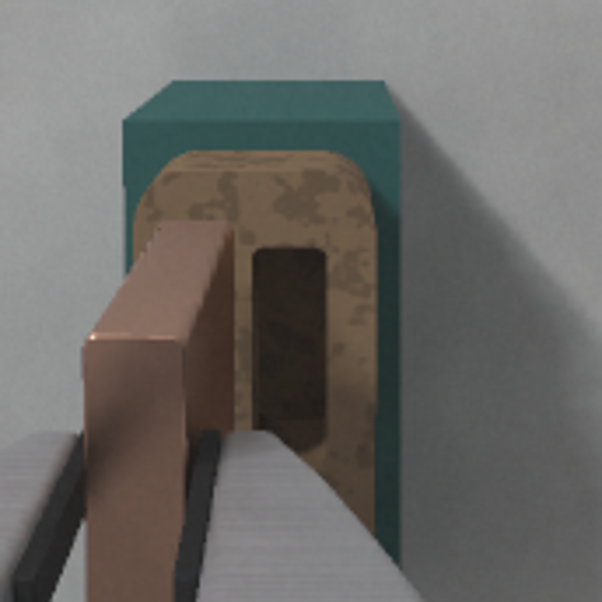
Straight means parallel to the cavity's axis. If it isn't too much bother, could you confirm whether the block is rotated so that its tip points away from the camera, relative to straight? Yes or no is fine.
No

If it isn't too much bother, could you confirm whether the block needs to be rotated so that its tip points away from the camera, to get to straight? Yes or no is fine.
Yes

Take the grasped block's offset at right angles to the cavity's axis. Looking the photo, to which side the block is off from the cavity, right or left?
Left

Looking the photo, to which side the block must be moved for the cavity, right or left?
Right

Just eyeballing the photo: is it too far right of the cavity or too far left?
It's too far left.

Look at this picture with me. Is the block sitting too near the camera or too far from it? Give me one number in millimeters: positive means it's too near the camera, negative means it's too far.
+4.4 mm

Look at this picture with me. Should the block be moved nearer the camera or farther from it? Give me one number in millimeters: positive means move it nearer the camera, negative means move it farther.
-4.4 mm
